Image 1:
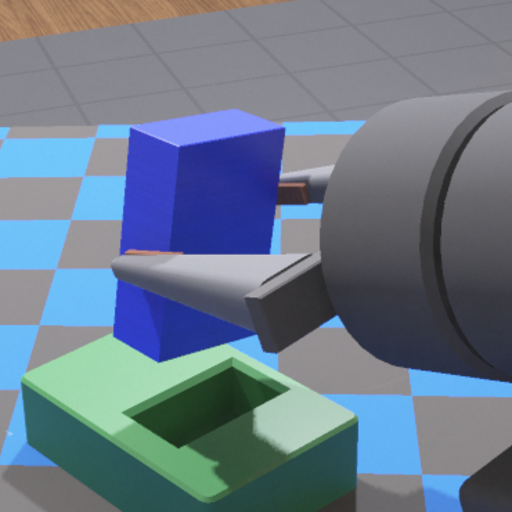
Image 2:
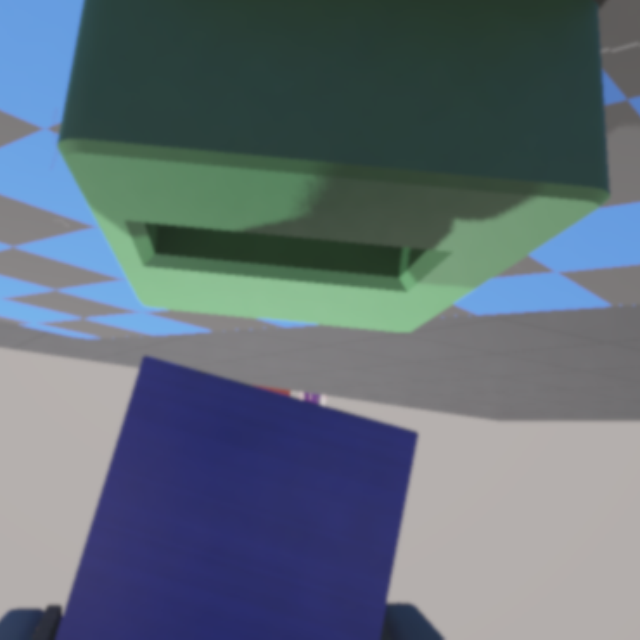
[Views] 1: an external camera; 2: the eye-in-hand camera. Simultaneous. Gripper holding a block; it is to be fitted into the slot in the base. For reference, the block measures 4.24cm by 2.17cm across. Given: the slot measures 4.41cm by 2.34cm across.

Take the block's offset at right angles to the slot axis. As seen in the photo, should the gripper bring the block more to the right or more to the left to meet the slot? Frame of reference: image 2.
It should bring it more to the left.

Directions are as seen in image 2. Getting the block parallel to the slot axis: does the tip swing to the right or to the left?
Left

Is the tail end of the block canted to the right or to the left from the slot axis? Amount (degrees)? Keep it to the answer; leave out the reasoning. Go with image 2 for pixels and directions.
9.8 deg left

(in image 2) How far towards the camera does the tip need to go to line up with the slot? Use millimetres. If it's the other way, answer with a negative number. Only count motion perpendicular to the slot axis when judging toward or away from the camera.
+6.9
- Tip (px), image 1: (187, 335)
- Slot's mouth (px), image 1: (206, 400)
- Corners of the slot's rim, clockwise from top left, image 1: (129, 412), (232, 361), (282, 388), (178, 443)
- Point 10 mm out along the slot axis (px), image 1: (205, 374)
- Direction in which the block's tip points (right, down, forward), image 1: [-0.06, 0.92, 0.39]
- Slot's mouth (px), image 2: (280, 260)
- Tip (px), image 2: (274, 397)
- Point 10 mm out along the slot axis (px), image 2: (276, 320)
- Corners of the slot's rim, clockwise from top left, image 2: (139, 225), (435, 254), (399, 288), (153, 264)
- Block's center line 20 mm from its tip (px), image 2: (242, 525)
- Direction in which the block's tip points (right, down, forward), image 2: [0.27, -0.92, 0.29]
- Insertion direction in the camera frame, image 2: [0.10, -0.95, 0.30]
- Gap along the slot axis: 21.4 mm
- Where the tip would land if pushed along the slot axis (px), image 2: (284, 270)
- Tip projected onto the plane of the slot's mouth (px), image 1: (189, 393)

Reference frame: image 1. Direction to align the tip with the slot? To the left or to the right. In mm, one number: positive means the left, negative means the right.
-5.4

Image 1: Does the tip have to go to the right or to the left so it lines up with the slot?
Right

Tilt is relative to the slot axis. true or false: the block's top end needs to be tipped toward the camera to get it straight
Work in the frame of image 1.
true
